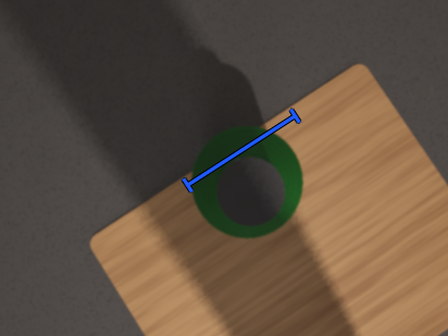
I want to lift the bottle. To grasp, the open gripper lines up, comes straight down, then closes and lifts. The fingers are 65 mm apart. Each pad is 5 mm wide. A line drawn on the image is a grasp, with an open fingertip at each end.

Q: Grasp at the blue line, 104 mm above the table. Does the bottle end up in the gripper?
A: No.
